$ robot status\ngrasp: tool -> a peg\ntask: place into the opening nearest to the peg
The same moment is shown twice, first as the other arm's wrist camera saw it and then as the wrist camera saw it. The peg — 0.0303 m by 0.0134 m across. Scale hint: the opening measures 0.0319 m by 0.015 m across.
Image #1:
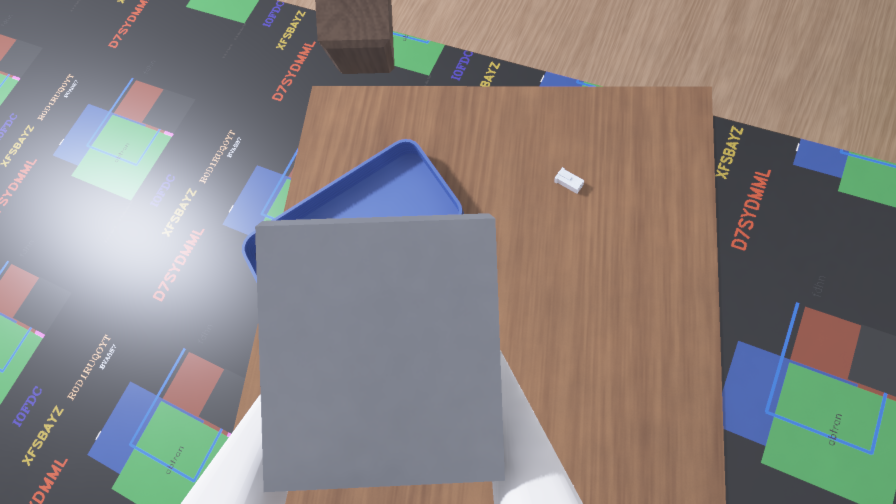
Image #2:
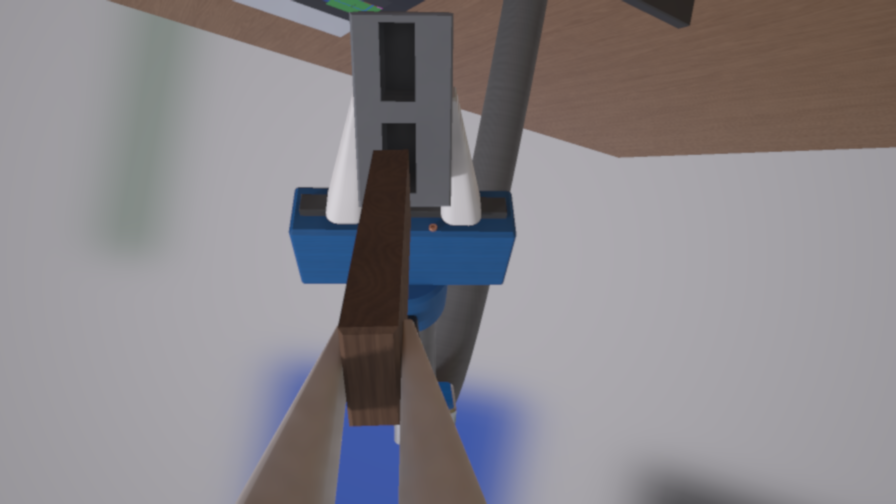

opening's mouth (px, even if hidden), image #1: (375, 224)
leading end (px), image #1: (361, 62)
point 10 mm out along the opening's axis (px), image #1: (373, 178)
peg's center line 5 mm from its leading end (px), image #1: (359, 37)
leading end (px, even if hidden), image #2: (392, 185)
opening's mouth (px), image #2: (399, 159)
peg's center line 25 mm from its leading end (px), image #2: (389, 213)
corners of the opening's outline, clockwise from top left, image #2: (381, 123), (415, 123), (416, 193), (383, 193)
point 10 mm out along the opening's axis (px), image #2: (398, 164)
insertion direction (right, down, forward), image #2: [-0.05, -0.38, 0.92]
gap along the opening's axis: 34.5 mm
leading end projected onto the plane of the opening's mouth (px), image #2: (395, 163)
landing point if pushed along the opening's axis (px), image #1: (366, 224)
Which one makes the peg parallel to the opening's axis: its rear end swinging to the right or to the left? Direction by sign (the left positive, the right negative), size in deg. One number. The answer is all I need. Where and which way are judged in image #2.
0
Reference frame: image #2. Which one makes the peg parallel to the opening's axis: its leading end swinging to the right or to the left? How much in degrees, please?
0°
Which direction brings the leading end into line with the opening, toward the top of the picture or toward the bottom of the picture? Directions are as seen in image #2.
up
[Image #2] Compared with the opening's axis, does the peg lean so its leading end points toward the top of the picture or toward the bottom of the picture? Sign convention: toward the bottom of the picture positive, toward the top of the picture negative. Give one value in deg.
-8
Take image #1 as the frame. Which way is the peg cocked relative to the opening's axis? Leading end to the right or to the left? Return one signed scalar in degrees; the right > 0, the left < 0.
1
